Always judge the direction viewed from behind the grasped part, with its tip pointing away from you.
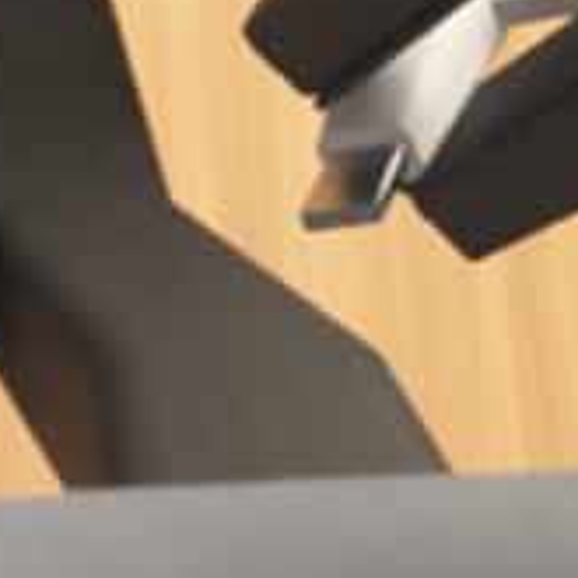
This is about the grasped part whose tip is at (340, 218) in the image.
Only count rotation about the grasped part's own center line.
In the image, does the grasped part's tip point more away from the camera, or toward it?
Toward
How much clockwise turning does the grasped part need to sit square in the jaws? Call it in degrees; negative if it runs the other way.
24.2
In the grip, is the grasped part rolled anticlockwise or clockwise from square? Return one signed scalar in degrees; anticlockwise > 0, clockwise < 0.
24.2
